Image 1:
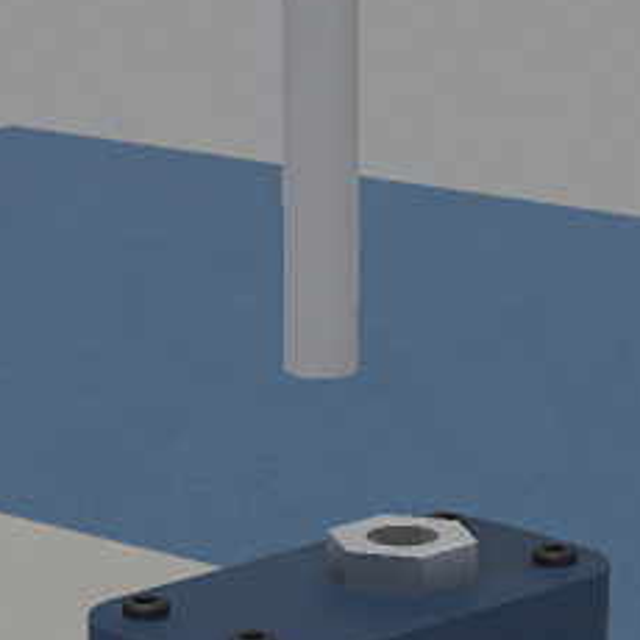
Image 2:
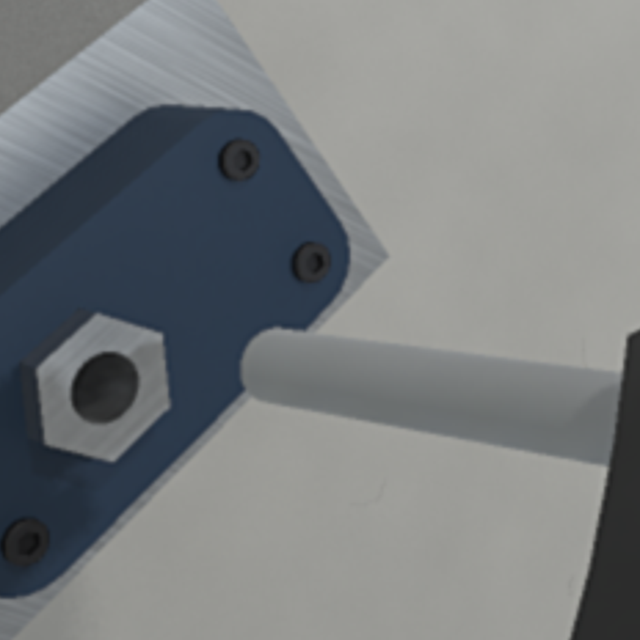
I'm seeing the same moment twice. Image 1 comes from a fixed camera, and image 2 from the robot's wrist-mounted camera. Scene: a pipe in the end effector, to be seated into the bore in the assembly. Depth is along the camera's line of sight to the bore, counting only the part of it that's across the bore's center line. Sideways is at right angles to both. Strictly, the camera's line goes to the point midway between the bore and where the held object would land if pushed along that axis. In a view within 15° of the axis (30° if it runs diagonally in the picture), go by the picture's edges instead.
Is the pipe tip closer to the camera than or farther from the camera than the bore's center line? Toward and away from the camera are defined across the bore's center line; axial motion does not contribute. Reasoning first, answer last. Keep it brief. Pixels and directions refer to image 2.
Image 2: leading end at (273, 365), bore at (105, 387)
Image 1: leading end at (321, 367), bore at (402, 535)
Let g be the gap along the axis, d the offset away from image 2's camera, and s the offset downward in image 2
s ≈ -6.1 mm
In image 2 it looks 12.7 mm out along the axis: 0.47 g + 0.88 d + 0.03 s = 12.7
In image 1 it looks 14.7 mm out along the axis: 0.96 g + 0.08 d + 0.28 s = 14.7
Solving: g = 16.6 mm, d = 5.8 mm
Answer: Farther
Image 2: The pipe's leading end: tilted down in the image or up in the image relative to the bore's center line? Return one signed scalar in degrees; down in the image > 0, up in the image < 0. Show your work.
Leading end at (273, 365)
30 mm back along its center line: (481, 398)
If it were straight, that would be at (479, 421)
The difference has a component of 22.7 px up in the image
At about 13.55 px/mm, that's 22.7 / 13.55 = 1.7 mm
Its rear end leans asin(1.7 / 30) = 3° that way, so its leading end points down in the image
Answer: 3
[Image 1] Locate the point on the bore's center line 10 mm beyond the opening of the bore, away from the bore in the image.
(403, 428)
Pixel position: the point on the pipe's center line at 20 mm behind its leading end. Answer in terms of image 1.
(320, 144)
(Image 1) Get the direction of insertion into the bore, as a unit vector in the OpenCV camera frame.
[0.01, 0.95, 0.32]
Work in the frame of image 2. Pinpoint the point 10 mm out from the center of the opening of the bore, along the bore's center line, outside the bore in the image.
(156, 405)
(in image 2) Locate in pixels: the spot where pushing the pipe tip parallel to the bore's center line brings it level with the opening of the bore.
(182, 340)
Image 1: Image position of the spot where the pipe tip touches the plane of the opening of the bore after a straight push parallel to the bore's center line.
(321, 549)
